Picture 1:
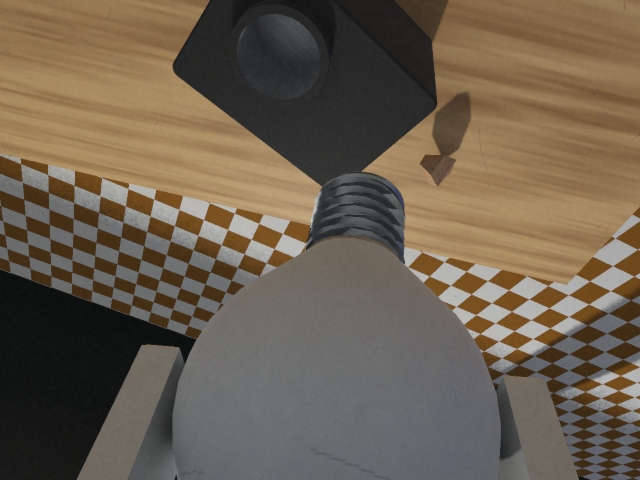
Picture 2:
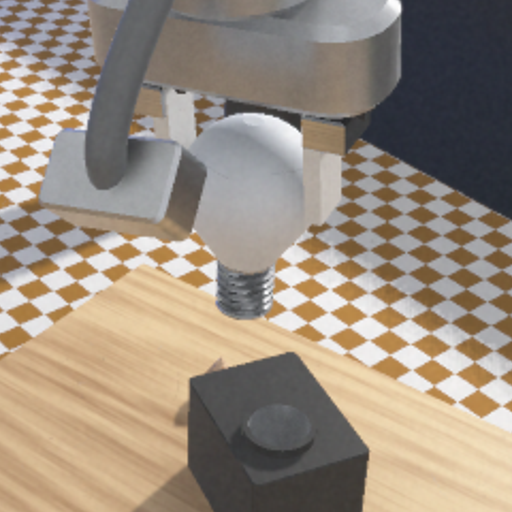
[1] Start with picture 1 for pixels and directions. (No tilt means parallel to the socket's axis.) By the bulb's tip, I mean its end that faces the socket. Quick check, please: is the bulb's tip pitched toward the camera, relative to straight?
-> Yes
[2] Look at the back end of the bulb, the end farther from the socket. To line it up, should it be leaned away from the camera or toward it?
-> Toward it
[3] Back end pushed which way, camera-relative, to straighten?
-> Toward the camera.
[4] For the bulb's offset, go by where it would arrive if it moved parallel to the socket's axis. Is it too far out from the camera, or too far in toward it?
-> Too far out from the camera, 15.9 mm.
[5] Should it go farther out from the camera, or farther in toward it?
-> Farther in toward the camera, 15.9 mm.
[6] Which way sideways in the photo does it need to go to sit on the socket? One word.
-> left
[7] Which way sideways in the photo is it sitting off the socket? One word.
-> right
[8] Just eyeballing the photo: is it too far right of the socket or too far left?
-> It's too far right.
